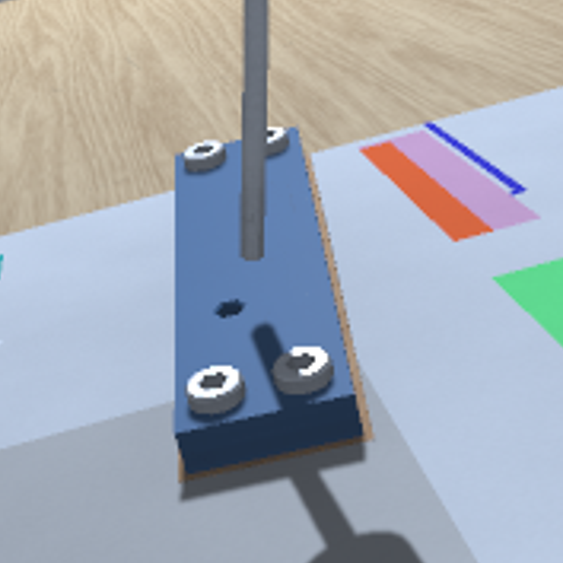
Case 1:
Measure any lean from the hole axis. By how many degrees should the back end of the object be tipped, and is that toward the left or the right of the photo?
15°, toward the left.
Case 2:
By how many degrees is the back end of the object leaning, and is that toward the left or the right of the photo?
15°, toward the right.
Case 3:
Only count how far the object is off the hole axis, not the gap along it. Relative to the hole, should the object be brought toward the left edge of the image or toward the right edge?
It should be brought toward the left edge.
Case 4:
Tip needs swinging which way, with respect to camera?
Away from the camera.
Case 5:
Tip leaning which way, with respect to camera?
Toward the camera.
